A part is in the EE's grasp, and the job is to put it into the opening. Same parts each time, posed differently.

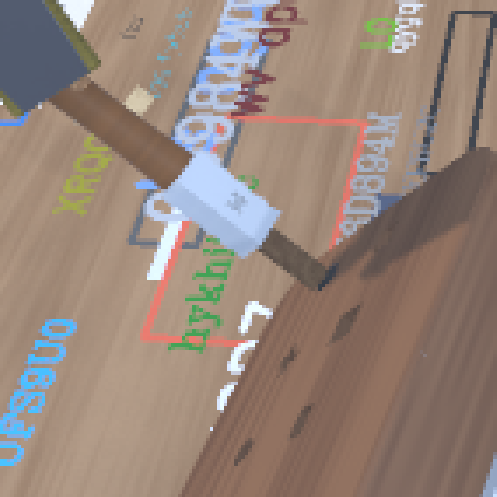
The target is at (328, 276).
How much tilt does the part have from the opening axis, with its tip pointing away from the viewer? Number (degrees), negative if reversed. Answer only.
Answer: -1
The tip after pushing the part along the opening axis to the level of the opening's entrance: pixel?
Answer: (320, 280)
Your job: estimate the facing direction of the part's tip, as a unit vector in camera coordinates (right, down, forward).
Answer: [0.72, 0.59, 0.37]
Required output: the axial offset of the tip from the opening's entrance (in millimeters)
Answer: 0.2

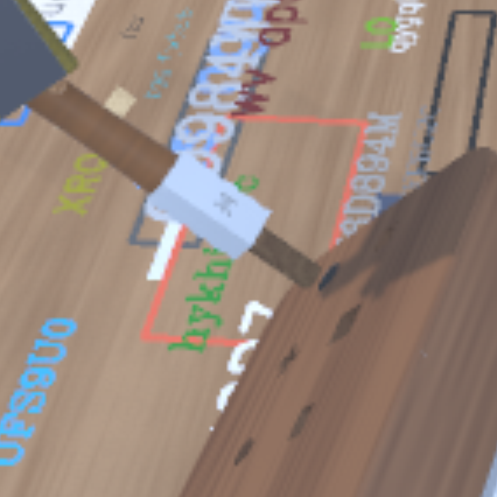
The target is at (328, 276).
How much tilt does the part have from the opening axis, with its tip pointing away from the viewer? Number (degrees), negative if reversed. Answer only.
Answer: -1
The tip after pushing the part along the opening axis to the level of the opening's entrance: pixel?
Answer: (324, 286)
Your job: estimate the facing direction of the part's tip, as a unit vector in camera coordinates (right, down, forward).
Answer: [0.74, 0.56, 0.37]
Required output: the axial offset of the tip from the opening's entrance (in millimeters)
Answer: 2.3

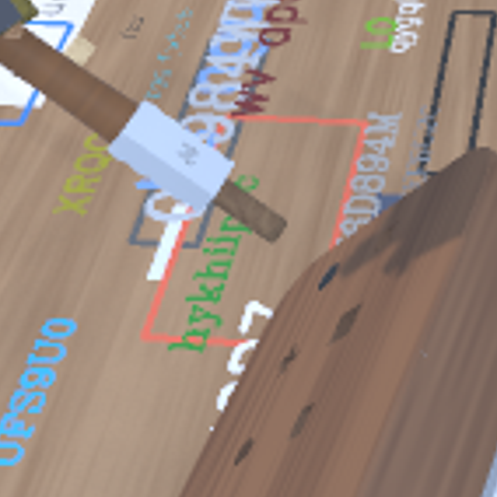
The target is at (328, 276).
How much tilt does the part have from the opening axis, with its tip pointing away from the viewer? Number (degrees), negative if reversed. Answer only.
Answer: -1
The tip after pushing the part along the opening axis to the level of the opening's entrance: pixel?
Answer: (335, 271)
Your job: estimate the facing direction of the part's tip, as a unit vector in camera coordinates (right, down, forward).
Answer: [0.74, 0.56, 0.37]
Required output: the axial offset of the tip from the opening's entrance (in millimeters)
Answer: 11.4

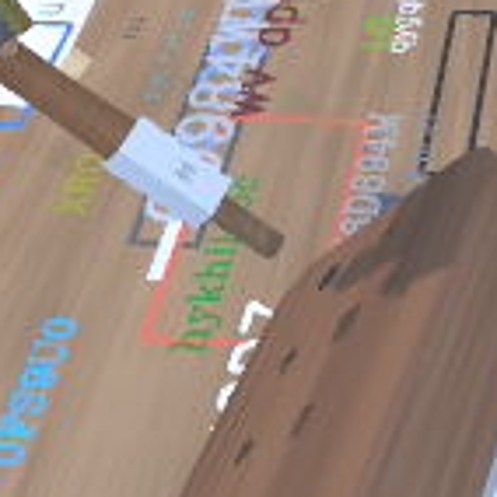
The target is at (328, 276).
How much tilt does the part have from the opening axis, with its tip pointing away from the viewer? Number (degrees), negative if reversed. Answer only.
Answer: +2
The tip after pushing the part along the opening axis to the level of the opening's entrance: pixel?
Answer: (329, 285)
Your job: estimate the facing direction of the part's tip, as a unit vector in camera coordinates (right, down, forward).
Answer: [0.72, 0.55, 0.42]
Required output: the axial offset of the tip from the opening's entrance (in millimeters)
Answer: 10.7

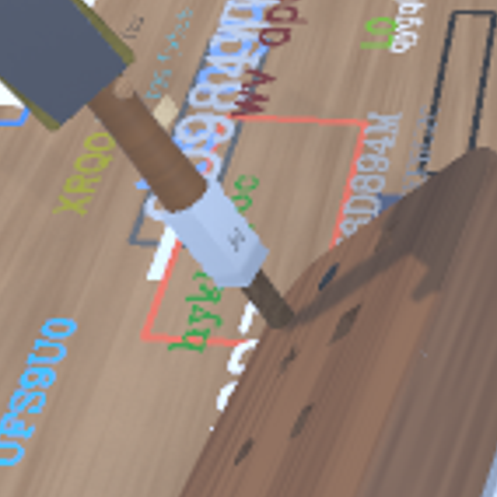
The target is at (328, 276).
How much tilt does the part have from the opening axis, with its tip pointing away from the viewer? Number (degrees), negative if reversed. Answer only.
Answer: +21
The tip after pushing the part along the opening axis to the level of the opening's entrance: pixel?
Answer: (289, 324)
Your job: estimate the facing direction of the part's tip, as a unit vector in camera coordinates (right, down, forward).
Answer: [0.38, 0.67, 0.64]
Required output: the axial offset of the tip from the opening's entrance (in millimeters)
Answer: 1.6

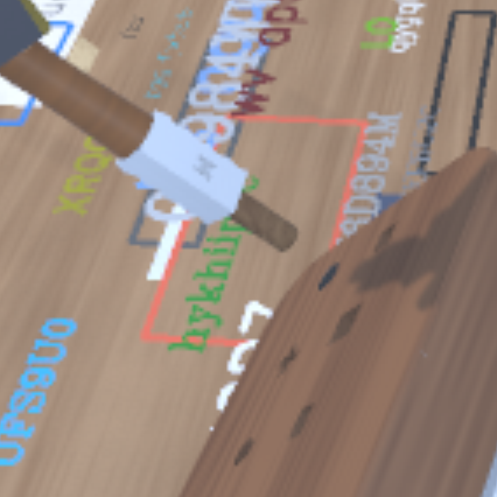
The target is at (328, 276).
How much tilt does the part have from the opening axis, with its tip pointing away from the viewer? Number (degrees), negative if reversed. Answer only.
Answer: +15
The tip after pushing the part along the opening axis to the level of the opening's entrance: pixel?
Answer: (345, 279)
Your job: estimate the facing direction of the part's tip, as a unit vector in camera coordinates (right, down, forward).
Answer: [0.63, 0.48, 0.61]
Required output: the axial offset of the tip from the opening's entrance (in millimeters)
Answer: 11.2

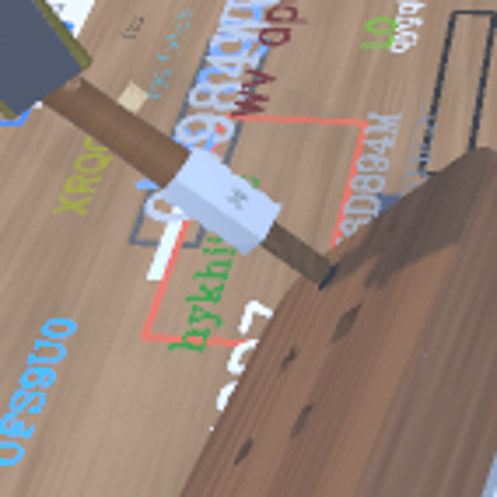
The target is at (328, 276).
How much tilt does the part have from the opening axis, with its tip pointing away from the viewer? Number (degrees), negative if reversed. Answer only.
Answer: 0
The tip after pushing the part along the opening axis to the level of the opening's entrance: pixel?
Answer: (328, 276)
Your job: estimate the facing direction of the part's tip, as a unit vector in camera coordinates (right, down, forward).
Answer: [0.74, 0.56, 0.39]
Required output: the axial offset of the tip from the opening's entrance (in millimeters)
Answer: 1.1
